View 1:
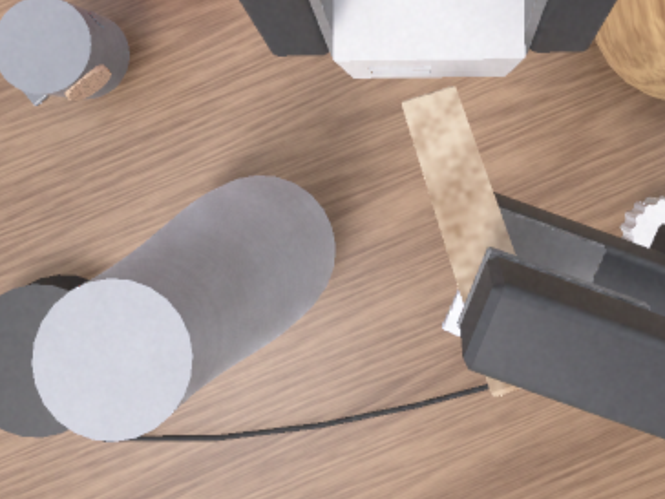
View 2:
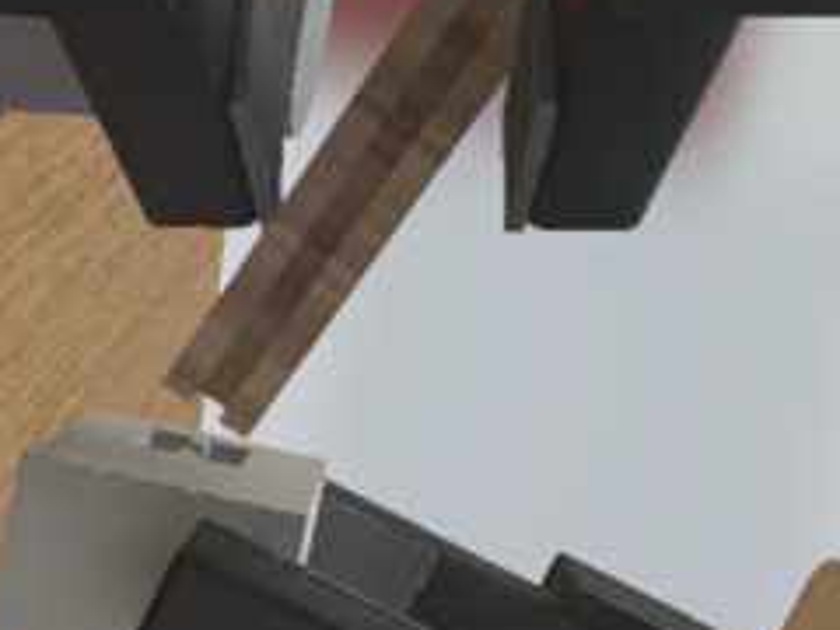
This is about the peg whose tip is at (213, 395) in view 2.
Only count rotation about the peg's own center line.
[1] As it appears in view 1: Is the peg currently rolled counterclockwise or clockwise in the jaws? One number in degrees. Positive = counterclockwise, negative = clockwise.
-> -6
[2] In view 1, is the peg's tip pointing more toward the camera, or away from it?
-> Away
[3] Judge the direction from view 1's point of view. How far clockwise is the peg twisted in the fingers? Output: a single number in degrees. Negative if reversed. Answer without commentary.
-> 6
